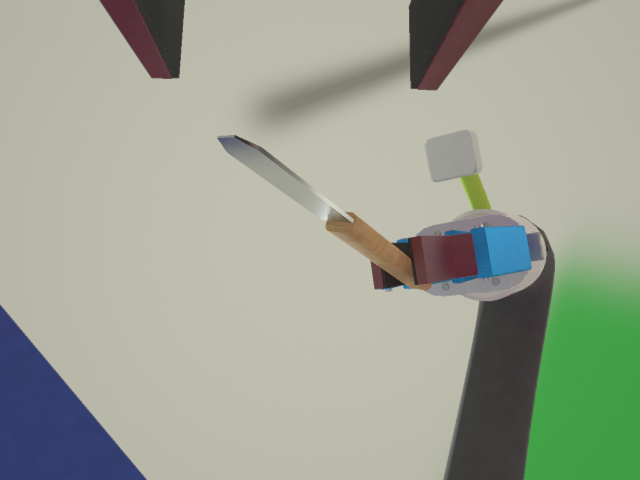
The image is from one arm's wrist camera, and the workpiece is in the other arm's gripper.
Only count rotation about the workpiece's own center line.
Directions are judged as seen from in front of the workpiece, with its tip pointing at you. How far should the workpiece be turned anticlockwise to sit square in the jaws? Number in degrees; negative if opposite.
16
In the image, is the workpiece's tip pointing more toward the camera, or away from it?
Toward
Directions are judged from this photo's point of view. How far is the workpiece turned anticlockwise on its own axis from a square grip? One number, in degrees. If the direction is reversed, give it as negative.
-16
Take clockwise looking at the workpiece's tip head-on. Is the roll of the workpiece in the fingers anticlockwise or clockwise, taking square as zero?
Clockwise
